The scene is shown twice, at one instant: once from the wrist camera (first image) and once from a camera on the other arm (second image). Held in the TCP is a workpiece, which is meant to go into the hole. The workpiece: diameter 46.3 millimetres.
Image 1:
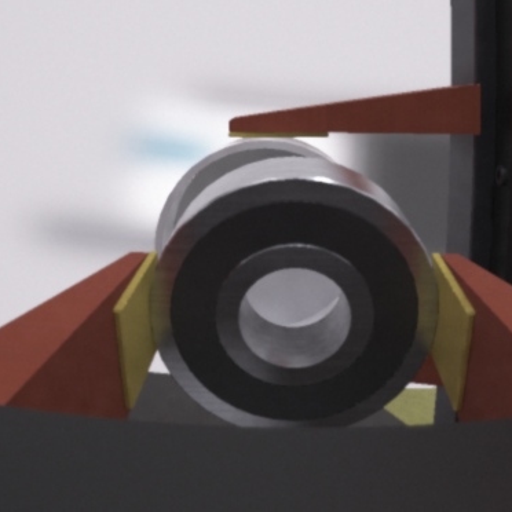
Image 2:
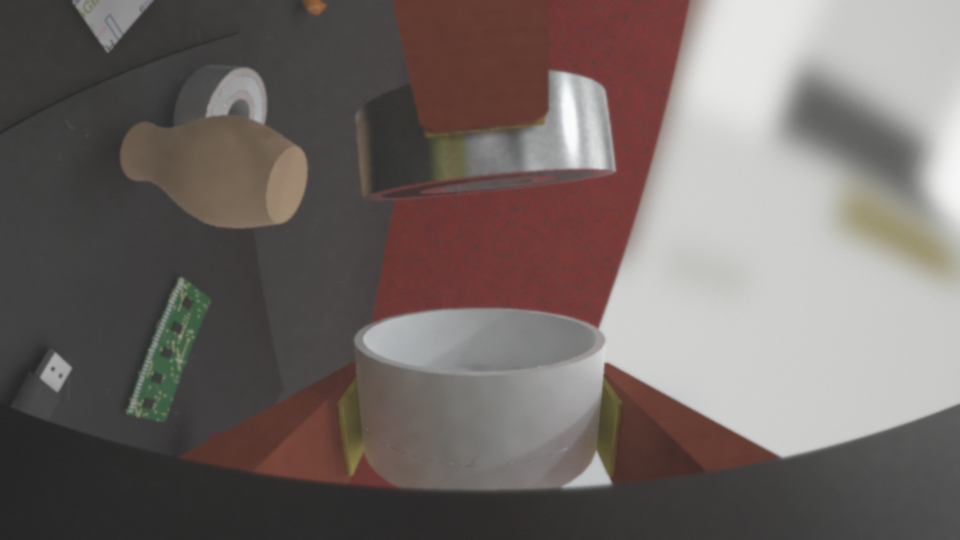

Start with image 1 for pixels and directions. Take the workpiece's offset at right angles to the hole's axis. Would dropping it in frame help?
Yes
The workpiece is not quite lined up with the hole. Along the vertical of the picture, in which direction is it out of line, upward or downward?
Upward
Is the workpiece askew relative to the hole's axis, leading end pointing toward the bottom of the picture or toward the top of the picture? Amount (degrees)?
Up, 6°
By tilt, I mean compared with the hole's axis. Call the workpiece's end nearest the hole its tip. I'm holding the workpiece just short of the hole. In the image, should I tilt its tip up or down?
Down
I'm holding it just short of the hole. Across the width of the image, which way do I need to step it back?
To the left.
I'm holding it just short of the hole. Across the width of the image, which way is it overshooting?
To the right.
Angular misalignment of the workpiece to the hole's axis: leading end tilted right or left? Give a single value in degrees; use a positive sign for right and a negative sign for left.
0
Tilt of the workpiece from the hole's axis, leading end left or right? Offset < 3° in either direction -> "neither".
neither
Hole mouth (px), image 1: [265, 252]
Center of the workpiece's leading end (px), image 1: [293, 283]
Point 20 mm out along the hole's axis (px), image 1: [261, 277]
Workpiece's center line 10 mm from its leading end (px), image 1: [294, 307]
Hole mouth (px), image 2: [480, 332]
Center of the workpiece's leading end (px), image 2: [489, 185]
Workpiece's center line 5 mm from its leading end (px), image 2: [486, 158]
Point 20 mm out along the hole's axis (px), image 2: [480, 234]
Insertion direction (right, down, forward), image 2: [0.00, 0.99, 0.12]
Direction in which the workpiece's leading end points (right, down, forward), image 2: [0.11, 0.99, 0.12]
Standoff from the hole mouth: 29.4 mm
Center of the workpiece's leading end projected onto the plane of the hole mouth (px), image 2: [488, 340]
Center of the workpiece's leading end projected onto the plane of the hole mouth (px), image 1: [291, 245]
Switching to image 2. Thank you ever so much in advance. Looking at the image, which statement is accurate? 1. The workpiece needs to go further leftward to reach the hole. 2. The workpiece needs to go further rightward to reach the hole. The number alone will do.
1
